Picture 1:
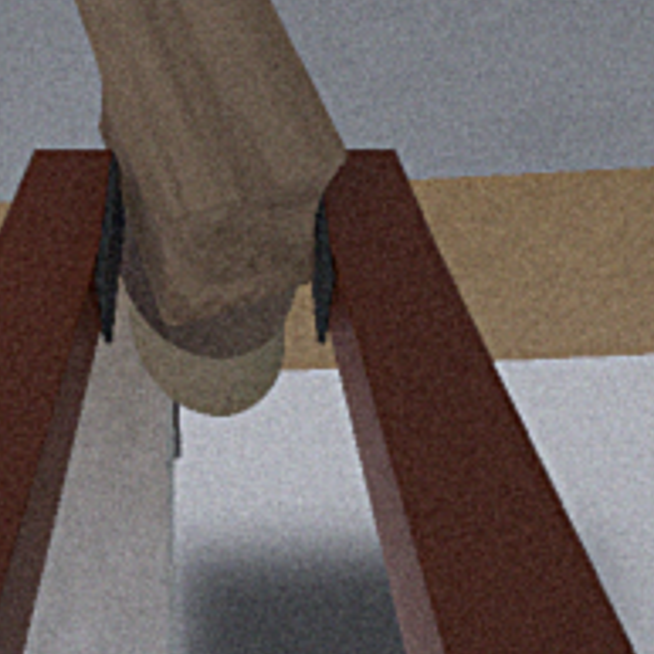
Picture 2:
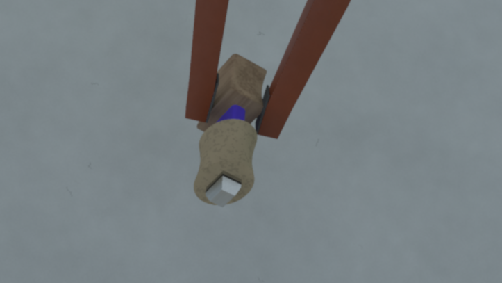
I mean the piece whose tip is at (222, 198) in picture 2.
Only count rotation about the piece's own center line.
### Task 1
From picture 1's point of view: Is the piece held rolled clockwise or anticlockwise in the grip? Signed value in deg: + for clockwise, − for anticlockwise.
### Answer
-19
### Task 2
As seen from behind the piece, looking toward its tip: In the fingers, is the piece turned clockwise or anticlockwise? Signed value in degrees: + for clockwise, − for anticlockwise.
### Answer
-19
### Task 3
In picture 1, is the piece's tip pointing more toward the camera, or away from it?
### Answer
Away
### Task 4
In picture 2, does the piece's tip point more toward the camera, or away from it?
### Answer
Toward
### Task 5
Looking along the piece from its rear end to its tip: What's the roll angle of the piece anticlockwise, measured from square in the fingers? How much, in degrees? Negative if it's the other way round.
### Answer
19
